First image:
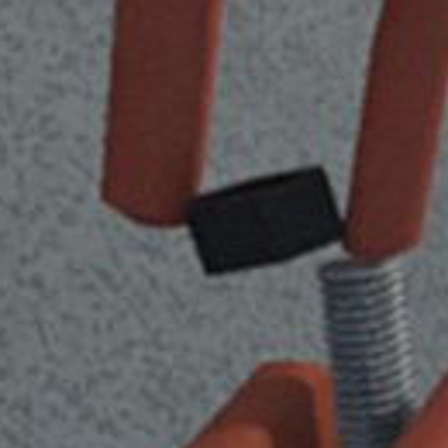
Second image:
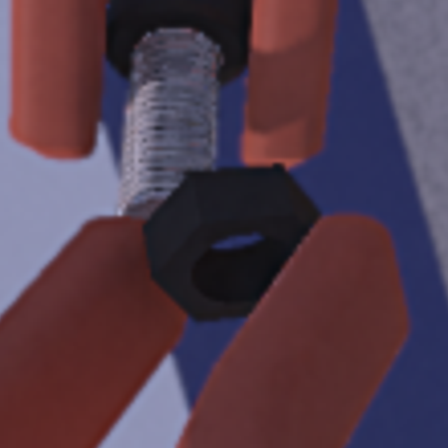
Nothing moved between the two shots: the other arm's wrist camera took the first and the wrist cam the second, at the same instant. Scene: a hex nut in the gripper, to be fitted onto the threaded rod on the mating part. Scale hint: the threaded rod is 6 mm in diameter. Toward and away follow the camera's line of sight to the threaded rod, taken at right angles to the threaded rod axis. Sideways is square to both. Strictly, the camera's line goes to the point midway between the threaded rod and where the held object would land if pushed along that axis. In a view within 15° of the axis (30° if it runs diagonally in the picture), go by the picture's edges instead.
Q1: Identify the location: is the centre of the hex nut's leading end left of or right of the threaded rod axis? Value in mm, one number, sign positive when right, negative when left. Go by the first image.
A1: -5.3
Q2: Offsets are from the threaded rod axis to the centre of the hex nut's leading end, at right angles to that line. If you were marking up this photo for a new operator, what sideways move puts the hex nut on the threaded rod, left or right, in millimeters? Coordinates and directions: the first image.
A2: Right, 5.3 mm
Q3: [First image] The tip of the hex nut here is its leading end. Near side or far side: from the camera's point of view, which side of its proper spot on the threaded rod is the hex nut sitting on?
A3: Near side
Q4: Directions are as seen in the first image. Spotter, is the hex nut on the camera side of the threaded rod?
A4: Yes
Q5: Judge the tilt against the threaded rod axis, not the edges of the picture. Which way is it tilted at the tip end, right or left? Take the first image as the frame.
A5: right
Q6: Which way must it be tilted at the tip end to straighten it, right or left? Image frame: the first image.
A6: left
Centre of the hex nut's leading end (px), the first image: (277, 252)
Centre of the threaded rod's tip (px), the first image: (357, 263)
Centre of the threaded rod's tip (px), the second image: (162, 225)
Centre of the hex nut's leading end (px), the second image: (232, 214)
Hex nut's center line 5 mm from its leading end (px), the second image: (244, 268)
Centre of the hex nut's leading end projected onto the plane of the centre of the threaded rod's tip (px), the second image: (233, 197)
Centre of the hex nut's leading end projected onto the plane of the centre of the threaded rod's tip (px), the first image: (279, 273)
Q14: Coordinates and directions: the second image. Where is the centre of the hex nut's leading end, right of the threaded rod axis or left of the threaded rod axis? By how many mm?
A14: 4.3 mm right
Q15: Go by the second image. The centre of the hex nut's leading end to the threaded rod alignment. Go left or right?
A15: Left
